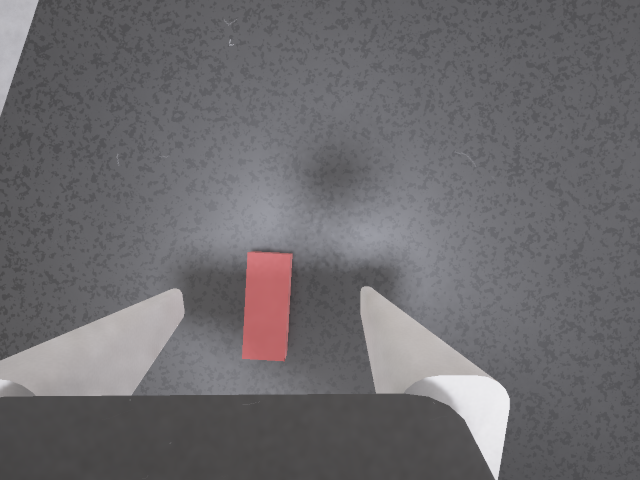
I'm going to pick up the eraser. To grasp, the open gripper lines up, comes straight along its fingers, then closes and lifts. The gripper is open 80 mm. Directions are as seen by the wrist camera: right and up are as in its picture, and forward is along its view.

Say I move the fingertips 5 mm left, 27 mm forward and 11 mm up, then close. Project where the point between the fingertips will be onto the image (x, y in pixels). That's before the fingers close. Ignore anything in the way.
(270, 271)

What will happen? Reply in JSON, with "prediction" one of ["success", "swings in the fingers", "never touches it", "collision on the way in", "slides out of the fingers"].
{"prediction": "never touches it"}

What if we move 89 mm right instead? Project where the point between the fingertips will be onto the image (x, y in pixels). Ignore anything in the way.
(468, 301)

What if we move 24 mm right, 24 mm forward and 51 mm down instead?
(324, 389)

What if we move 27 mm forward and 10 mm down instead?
(278, 312)

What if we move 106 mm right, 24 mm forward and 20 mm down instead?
(481, 331)

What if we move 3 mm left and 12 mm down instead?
(265, 327)

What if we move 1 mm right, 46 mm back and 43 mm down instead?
(252, 464)
